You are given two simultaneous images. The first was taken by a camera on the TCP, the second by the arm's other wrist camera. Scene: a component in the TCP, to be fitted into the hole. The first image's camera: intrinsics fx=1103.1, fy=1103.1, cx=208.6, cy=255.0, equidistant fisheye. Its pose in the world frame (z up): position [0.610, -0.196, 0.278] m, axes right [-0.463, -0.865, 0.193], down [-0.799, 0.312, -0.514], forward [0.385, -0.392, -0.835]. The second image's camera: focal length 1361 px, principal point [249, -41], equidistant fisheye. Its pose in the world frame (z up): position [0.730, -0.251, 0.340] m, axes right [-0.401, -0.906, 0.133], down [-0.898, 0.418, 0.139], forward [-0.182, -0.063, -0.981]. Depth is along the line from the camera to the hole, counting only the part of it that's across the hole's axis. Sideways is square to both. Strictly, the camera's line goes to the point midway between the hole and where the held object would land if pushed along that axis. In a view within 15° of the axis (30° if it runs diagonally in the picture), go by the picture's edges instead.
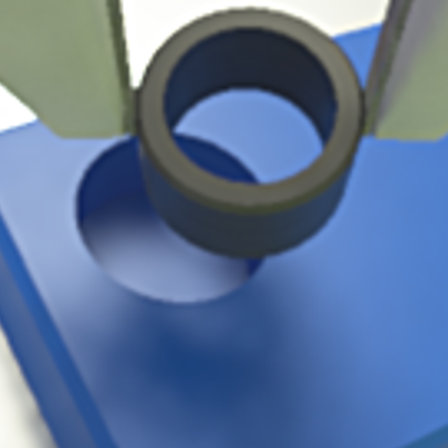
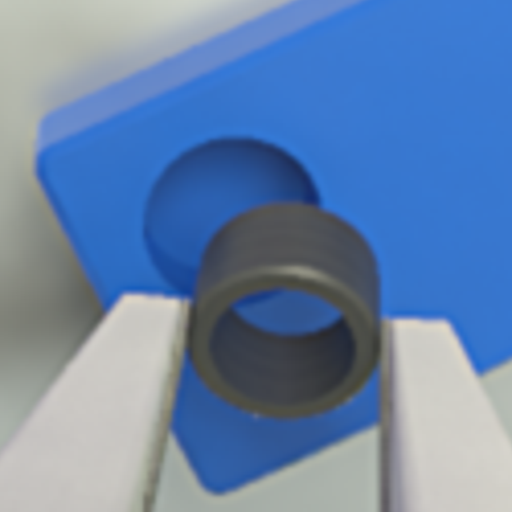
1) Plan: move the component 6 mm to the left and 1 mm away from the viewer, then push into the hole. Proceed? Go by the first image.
Not yet. Swing the component's rear end 7 deg to the right and 16 deg away from the viewer, pivoting on its leading end. Then make that move, and push it straight in.
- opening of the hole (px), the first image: [175, 212]
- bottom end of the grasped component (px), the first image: [245, 160]
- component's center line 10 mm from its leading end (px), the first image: [249, 121]
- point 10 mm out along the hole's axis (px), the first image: [190, 163]
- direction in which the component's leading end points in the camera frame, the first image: [0.00, 0.31, 0.95]
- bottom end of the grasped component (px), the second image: [289, 279]
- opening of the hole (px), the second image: [233, 223]
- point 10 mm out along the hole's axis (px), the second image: [243, 249]
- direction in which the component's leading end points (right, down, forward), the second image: [0.08, -0.35, 0.93]
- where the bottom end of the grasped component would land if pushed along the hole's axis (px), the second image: [271, 240]
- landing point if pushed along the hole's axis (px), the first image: [218, 232]

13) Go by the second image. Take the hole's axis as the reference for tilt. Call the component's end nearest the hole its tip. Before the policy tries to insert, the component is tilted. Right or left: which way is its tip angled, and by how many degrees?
Right, 16 degrees

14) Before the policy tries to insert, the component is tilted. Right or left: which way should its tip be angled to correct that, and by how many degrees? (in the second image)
Left, 16 degrees
